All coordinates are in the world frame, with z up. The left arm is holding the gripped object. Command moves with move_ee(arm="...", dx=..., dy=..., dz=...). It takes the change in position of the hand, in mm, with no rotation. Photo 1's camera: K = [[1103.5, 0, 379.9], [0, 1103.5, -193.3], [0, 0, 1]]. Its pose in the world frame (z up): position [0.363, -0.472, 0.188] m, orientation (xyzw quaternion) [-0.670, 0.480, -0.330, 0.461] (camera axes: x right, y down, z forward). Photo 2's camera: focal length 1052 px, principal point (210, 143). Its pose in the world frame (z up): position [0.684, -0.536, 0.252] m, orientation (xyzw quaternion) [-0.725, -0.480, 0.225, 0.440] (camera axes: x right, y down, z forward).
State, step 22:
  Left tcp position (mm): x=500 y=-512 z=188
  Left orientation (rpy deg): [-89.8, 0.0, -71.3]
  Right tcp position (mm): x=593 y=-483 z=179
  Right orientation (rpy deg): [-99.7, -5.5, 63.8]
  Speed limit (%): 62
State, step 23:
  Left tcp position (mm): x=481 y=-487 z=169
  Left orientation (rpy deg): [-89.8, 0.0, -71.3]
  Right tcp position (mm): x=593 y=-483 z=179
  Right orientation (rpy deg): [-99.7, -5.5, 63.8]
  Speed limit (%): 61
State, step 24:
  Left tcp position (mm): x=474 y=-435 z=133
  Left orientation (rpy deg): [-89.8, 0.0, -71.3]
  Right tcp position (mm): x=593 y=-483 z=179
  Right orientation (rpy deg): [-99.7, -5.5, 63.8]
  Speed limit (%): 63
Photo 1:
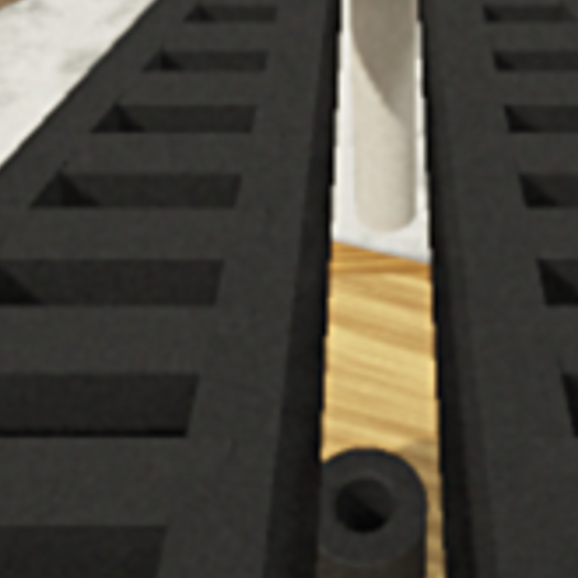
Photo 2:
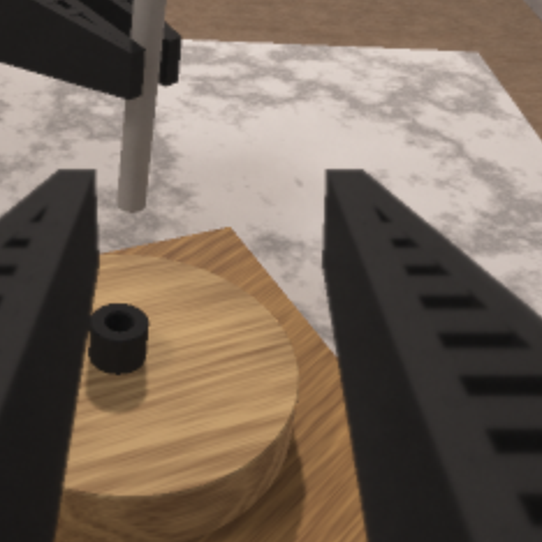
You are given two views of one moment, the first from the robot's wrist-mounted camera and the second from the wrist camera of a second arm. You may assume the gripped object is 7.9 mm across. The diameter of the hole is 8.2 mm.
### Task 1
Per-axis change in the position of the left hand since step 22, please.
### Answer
x=-26 y=77 z=-55
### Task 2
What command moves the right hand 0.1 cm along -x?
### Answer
move_ee(arm="right", dx=-1, dy=0, dz=0)
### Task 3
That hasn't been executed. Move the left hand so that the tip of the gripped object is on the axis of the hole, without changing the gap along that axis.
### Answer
move_ee(arm="left", dx=-5, dy=1, dz=0)
